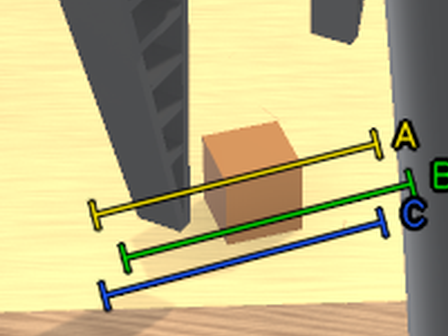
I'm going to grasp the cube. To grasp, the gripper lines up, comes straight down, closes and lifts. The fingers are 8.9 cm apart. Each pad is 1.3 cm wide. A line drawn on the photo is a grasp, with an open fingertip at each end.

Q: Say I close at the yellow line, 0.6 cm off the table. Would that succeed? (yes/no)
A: yes
